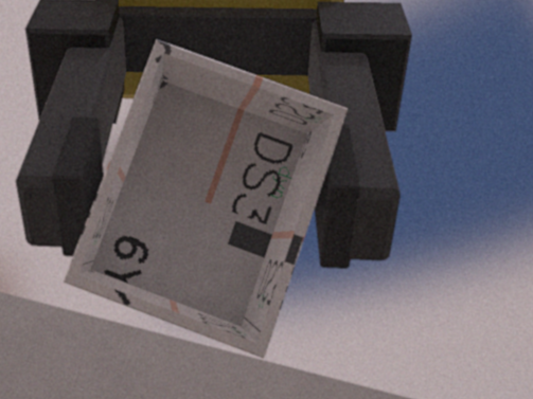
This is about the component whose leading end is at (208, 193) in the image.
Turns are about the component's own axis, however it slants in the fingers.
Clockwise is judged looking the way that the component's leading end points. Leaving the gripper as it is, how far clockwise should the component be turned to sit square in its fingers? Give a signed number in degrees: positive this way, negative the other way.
18
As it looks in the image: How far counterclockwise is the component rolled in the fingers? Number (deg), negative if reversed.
-18
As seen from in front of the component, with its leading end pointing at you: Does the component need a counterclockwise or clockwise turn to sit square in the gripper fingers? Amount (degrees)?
counterclockwise, 18 degrees
